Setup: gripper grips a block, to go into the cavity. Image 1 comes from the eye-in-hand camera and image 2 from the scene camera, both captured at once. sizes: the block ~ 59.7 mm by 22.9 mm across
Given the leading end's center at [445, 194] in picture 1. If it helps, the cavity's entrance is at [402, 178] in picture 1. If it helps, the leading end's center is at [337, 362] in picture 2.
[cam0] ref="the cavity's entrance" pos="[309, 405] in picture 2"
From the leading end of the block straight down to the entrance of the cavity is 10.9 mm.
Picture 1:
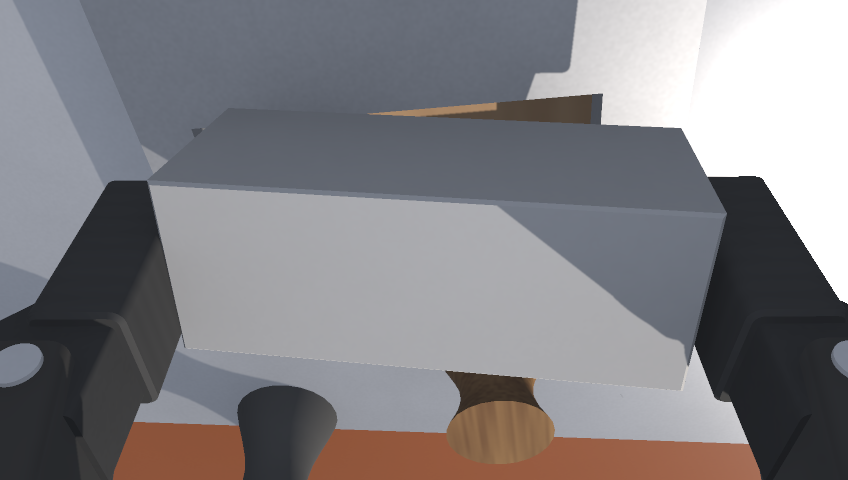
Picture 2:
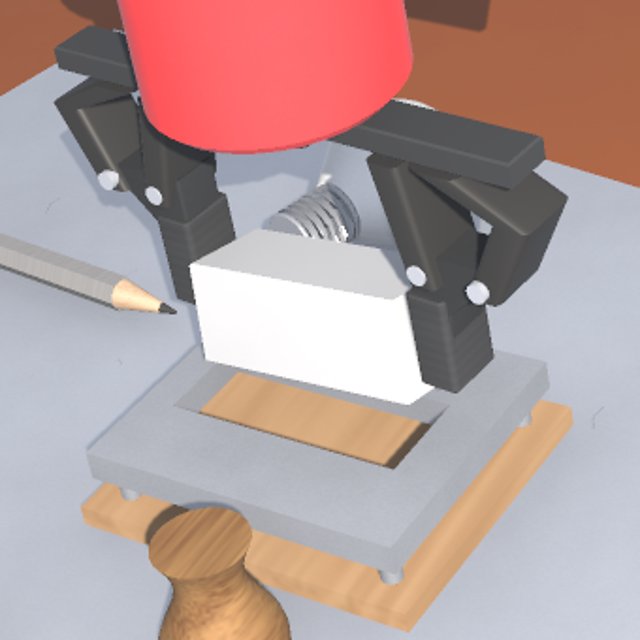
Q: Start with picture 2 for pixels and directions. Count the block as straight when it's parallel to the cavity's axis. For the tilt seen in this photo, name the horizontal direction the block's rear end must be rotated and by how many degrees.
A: Left, 2°
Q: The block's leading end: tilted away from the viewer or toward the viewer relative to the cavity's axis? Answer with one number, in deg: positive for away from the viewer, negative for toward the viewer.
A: -12
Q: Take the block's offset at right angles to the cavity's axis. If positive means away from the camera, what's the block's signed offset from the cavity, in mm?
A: -1.3 mm
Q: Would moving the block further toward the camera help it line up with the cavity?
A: No
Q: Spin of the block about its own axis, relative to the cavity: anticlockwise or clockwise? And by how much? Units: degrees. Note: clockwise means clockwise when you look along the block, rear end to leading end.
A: 5° clockwise
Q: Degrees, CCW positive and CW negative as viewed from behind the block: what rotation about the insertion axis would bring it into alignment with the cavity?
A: 5°
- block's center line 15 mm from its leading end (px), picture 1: [432, 249]
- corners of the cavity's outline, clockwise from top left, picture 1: [191, 129], [602, 93], [593, 223], [235, 249]
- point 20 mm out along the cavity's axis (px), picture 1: [397, 263]
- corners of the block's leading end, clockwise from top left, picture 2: [206, 361], [272, 322], [473, 363], [408, 406]
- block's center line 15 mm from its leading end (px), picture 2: [327, 300]
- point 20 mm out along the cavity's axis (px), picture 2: [294, 333]
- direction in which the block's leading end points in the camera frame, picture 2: [0.13, 0.95, 0.26]
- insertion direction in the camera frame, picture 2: [0.14, 0.88, 0.46]
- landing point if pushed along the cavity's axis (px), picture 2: [344, 401]
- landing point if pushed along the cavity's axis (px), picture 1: [444, 152]
